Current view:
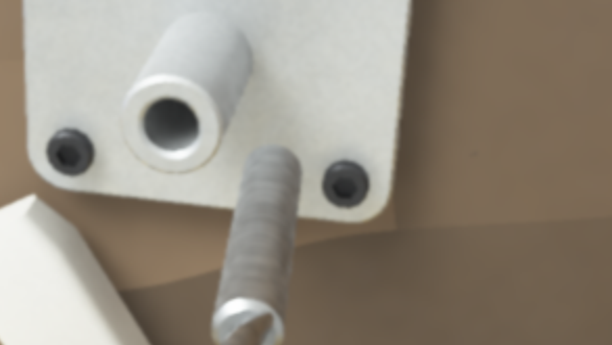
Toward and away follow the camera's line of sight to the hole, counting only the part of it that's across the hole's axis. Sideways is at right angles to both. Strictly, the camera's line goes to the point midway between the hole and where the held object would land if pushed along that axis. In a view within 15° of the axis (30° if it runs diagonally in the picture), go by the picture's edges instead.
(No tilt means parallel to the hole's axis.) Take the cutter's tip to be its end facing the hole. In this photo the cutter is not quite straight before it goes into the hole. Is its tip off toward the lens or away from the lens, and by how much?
Away from the lens, 2°

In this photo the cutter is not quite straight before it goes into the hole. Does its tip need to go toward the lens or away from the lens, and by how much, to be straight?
Toward the lens, 2°

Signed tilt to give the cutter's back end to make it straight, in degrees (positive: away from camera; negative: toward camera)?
+2°

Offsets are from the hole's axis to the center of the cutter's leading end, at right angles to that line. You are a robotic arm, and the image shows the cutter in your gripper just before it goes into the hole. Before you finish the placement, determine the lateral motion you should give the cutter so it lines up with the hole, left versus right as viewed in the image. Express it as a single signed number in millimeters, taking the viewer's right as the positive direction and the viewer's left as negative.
-11.0 mm

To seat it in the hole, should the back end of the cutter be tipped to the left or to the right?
left
